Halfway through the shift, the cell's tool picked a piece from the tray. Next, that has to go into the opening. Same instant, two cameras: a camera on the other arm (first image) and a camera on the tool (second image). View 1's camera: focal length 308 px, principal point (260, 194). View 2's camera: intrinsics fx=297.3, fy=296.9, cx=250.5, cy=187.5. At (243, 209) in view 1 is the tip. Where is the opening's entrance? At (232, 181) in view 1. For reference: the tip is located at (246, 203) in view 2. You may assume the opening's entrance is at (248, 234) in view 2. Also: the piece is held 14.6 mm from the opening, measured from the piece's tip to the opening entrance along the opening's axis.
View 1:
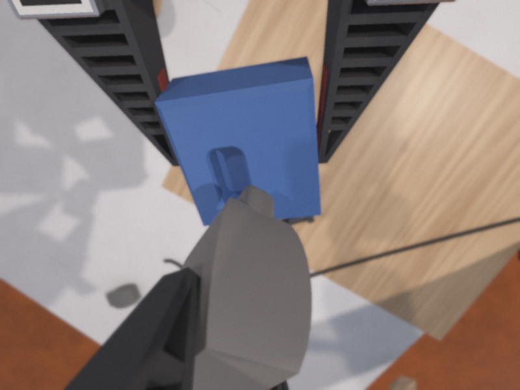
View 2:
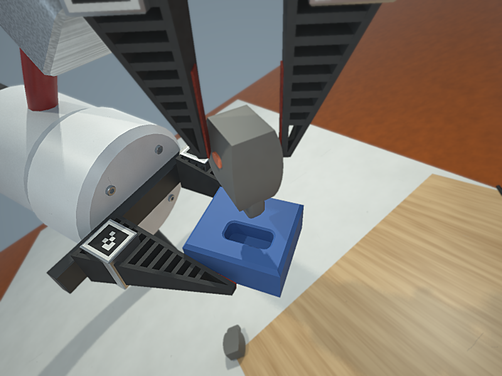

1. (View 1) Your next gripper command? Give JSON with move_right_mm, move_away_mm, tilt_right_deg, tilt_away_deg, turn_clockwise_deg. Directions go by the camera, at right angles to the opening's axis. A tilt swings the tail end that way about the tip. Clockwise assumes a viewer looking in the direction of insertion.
{"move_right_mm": -4.1, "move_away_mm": 2.8, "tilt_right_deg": 0, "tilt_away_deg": -1, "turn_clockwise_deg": -41}

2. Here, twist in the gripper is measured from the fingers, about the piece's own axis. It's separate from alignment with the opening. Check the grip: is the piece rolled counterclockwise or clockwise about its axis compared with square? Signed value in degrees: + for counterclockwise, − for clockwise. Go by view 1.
30

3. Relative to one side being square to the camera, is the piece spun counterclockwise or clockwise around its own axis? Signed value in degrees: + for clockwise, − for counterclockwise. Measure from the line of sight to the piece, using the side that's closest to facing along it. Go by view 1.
25
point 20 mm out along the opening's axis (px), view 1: (223, 230)
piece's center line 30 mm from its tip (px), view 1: (230, 326)
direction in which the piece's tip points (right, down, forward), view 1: [0.03, -0.65, 0.76]
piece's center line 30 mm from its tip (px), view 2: (241, 145)
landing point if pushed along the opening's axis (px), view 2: (249, 225)
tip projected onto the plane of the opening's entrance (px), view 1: (247, 175)
